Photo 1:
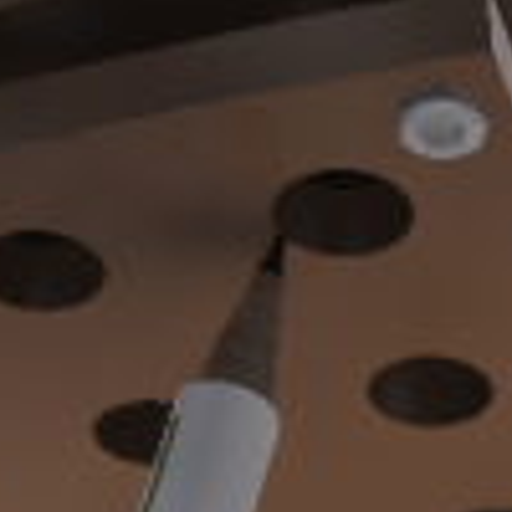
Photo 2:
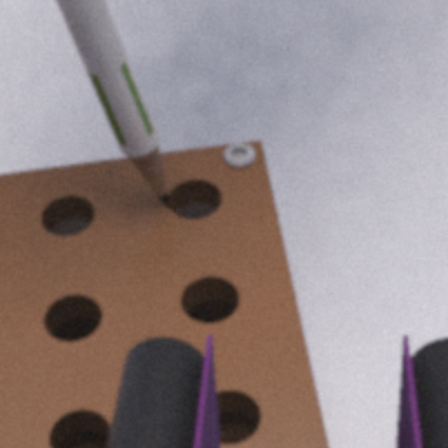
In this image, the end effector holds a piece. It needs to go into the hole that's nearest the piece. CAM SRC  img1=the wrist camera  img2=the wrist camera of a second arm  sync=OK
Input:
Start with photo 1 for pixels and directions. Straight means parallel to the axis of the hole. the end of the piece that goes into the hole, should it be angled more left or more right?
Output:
left
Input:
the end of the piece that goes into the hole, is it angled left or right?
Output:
right
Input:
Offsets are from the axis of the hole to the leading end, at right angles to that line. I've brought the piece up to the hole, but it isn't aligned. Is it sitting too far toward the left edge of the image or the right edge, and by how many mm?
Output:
The left edge, 5 mm
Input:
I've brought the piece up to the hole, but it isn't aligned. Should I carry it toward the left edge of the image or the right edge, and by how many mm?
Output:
The right edge, 5 mm
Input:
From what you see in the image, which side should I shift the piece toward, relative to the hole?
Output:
The right
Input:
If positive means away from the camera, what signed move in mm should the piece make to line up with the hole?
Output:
-3 mm
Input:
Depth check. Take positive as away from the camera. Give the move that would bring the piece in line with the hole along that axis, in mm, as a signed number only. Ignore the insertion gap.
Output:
-3
